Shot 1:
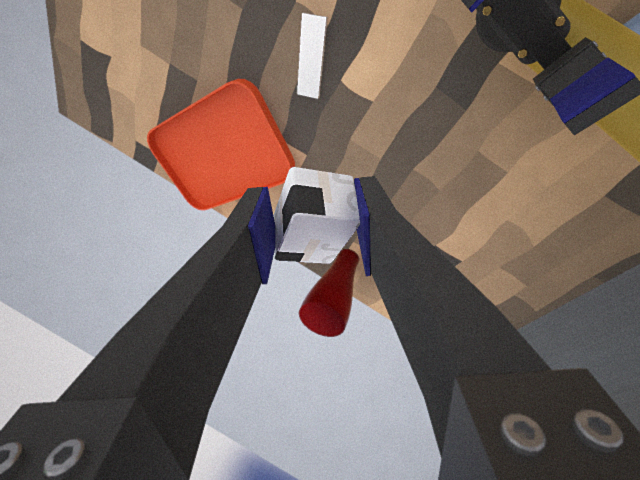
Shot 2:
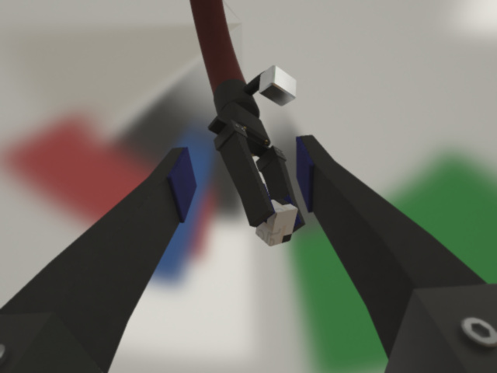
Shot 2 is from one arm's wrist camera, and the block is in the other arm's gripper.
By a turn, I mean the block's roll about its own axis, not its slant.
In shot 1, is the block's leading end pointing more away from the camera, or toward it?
Away

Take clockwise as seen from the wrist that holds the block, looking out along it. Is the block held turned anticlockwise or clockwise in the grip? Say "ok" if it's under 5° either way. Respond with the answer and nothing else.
Clockwise
